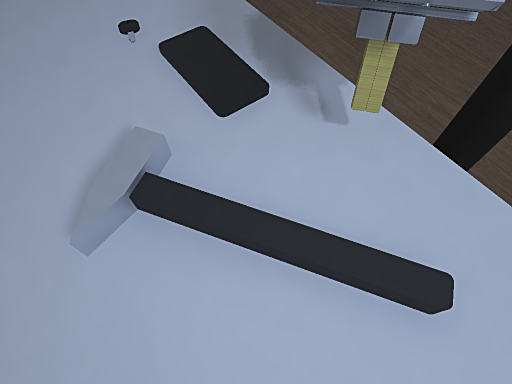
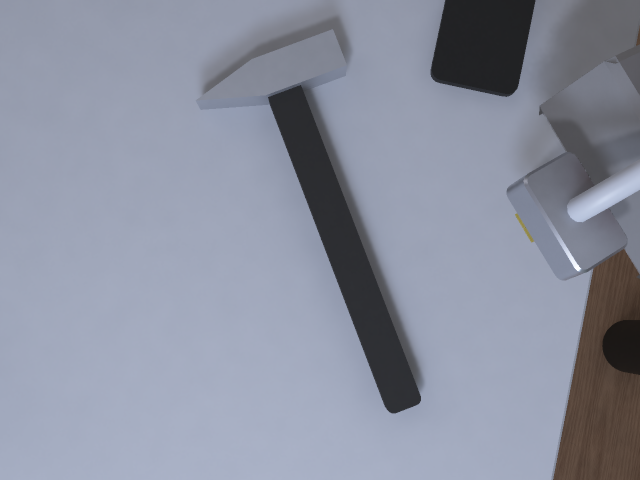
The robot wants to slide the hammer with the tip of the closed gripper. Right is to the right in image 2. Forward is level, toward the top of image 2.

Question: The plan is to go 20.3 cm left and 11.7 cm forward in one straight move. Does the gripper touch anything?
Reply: No.
